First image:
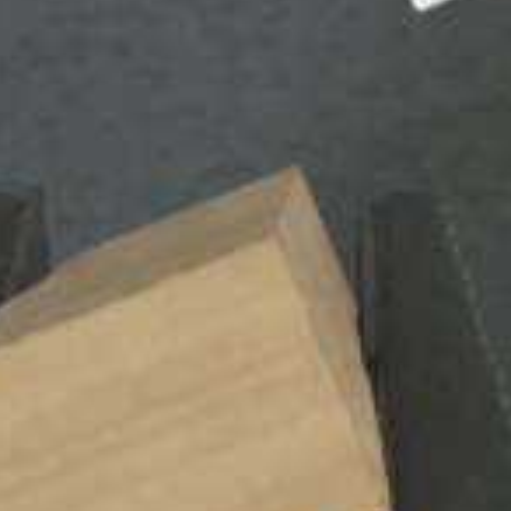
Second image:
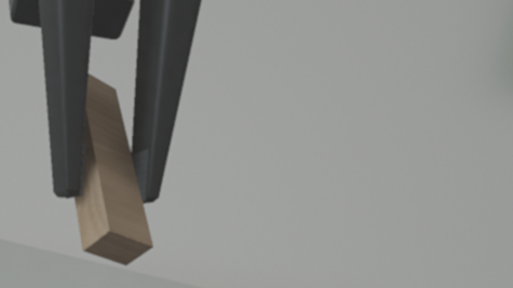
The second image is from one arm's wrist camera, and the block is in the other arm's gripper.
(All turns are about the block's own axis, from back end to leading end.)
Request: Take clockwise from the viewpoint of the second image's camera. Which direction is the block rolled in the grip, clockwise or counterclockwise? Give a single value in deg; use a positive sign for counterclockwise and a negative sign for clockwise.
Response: -22
